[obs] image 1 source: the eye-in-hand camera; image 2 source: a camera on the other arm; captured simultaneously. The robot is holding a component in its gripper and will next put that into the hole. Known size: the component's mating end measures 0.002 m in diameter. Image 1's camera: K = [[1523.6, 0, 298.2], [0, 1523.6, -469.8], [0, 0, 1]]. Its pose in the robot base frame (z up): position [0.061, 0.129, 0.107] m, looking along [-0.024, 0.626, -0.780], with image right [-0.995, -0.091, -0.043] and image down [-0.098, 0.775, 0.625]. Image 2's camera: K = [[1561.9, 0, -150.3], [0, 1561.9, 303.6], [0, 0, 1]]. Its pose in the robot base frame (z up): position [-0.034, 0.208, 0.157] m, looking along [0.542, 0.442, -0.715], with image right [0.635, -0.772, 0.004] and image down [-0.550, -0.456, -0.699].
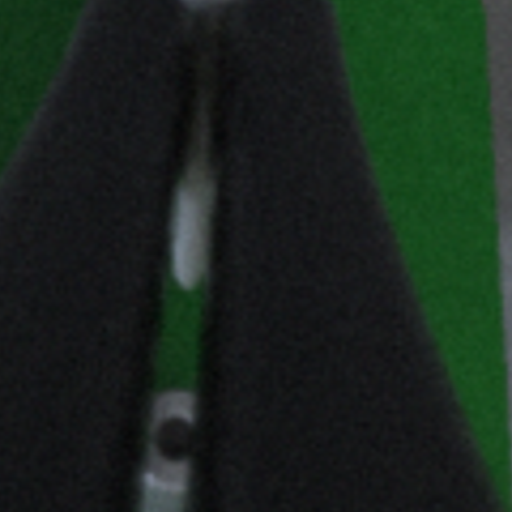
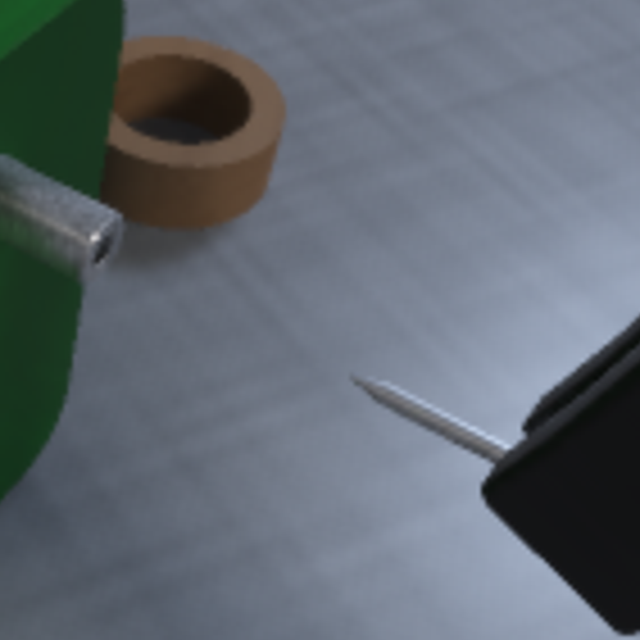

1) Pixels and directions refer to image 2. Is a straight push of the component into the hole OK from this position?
Yes. It's lined up and straight, so guide it straight in.
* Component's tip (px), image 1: (187, 288)
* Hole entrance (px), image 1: (176, 436)
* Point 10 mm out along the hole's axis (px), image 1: (182, 380)
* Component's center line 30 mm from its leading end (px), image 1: (210, 29)
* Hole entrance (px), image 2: (104, 250)
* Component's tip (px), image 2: (350, 375)
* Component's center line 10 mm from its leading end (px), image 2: (463, 434)
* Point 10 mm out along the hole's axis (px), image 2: (200, 300)
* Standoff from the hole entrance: 24.2 mm
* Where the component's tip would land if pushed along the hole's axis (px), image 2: (106, 248)
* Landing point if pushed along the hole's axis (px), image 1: (172, 436)

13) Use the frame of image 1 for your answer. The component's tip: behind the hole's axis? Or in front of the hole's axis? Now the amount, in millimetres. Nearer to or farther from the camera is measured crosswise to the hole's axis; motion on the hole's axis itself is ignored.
0.0 mm
